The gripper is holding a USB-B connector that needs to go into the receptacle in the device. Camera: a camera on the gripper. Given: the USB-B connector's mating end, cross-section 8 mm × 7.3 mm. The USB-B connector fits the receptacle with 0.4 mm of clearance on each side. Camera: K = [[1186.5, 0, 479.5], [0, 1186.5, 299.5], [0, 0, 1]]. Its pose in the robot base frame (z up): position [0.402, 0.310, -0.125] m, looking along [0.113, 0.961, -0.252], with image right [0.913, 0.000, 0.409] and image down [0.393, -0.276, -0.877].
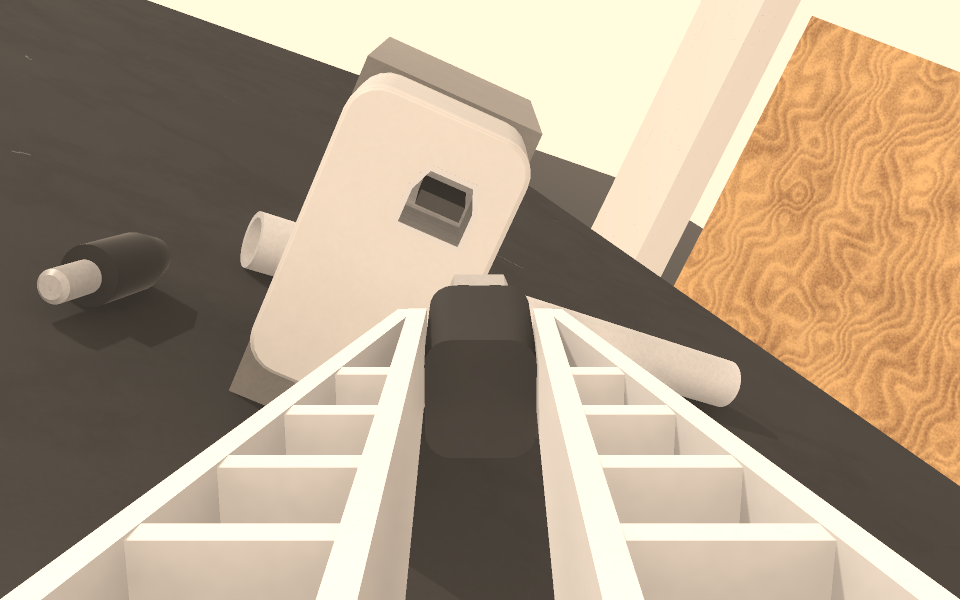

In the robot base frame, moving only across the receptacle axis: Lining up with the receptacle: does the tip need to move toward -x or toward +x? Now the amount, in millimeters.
7.3 mm -x
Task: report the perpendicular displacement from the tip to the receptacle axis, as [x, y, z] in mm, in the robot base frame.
[-7.3, 0.0, 3.5]
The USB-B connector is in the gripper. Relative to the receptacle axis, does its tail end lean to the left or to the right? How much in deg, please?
0°
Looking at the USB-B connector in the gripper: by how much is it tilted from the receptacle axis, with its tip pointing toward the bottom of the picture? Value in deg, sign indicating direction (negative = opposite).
0
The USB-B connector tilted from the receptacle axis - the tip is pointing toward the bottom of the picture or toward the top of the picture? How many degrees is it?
0°
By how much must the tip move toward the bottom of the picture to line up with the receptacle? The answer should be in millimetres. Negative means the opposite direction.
-6.2
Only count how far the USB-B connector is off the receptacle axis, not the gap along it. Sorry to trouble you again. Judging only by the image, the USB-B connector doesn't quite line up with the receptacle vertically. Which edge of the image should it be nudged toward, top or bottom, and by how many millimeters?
Top, 6.2 mm
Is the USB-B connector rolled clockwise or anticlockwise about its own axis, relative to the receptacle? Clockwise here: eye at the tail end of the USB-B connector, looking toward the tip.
Anticlockwise
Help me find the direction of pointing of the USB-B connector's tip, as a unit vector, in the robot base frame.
[-0.01, 1.00, 0.01]
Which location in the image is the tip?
(478, 304)
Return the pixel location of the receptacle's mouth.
(439, 207)
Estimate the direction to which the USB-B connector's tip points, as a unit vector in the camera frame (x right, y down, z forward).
[-0.01, -0.28, 0.96]
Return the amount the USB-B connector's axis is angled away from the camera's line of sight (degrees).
17
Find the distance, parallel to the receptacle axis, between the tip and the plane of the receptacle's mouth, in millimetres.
Can't tell exactly when looking along the axis: about 23 to 40 mm. A side view would help.
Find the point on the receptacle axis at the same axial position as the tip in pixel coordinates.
(432, 252)
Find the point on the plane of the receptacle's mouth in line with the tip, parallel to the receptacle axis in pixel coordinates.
(479, 252)
